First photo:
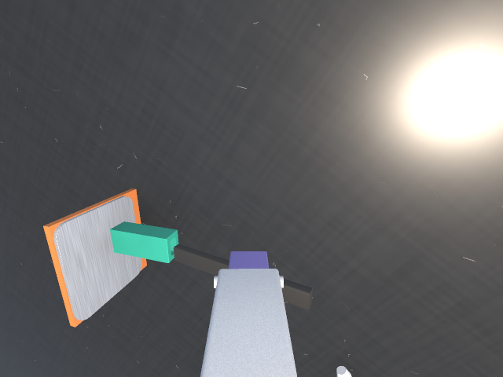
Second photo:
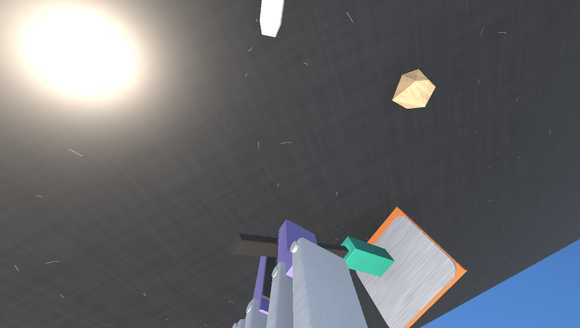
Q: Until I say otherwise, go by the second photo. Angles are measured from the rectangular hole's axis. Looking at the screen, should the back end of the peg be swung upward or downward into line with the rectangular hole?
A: upward
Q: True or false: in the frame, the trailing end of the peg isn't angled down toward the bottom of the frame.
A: False
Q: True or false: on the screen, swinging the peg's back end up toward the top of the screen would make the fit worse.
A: False
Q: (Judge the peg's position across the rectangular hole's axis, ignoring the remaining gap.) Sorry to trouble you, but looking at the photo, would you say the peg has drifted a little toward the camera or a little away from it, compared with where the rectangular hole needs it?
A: toward
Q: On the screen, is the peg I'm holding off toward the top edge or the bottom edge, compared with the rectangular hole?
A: bottom
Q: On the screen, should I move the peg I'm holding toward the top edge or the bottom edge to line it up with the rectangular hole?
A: top
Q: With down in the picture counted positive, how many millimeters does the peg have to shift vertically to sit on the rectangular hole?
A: -2.0 mm
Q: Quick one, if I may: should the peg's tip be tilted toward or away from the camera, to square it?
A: Toward
